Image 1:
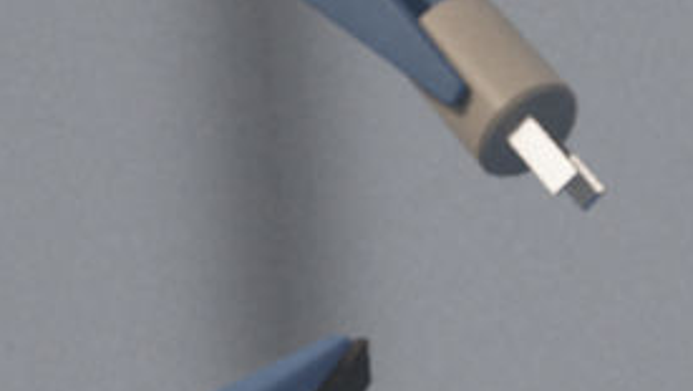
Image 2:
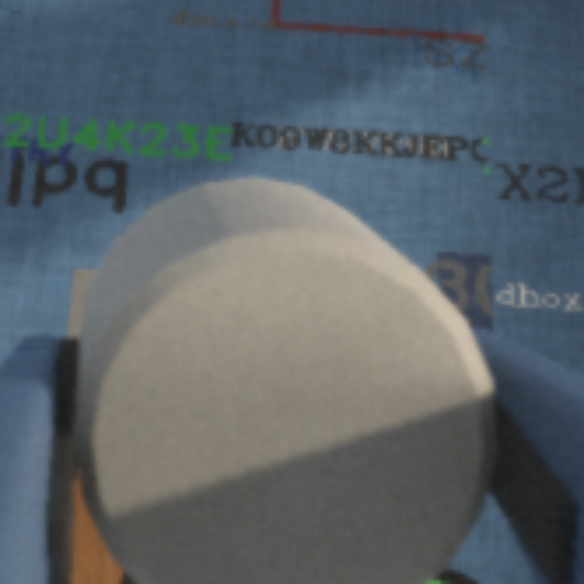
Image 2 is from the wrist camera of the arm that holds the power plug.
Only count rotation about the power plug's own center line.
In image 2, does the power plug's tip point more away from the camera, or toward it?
away
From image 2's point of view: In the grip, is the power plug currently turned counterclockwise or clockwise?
counterclockwise
